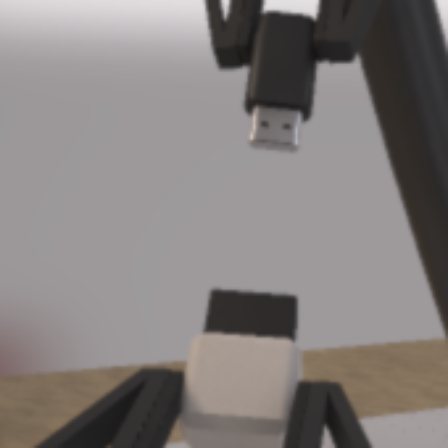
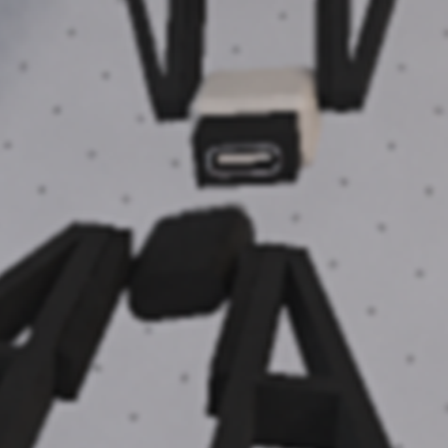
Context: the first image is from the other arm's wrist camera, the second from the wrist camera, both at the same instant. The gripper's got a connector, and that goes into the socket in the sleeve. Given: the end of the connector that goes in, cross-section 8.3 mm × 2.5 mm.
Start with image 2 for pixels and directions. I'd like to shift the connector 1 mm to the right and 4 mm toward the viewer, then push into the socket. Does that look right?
No. That move goes the wrong way. Tilt the connector's rear end 5° away from the viewer, pivoting on its tip. Roll it 4° clockwise, as seen from its rear end. Shift the connector 1 mm to the right and 4 mm away from the viewer. Then guide it straight in.
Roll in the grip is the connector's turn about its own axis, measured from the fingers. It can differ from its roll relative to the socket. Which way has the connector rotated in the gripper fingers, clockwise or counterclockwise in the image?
Counterclockwise
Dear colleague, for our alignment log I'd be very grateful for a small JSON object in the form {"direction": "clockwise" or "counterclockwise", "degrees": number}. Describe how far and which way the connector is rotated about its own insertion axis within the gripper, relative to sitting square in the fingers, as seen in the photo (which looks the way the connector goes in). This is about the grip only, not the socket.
{"direction": "counterclockwise", "degrees": 14}
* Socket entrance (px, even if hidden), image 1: [255, 303]
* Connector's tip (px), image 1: [273, 146]
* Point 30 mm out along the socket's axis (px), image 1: [276, 154]
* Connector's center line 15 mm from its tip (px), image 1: [282, 74]
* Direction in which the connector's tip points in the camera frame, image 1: [-0.08, 0.89, -0.44]
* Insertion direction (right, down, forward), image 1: [-0.08, 0.85, -0.52]
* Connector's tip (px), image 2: [212, 215]
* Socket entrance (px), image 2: [243, 160]
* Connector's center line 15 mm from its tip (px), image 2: [192, 258]
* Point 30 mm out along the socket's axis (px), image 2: [212, 254]
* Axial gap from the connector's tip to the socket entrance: 28 mm
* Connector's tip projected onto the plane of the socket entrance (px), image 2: [242, 131]
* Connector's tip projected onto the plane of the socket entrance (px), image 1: [252, 289]
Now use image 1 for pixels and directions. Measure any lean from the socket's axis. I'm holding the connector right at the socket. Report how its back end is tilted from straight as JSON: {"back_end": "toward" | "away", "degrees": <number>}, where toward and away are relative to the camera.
{"back_end": "toward", "degrees": 5}
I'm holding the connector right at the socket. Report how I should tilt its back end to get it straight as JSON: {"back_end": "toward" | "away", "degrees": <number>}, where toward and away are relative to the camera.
{"back_end": "away", "degrees": 5}
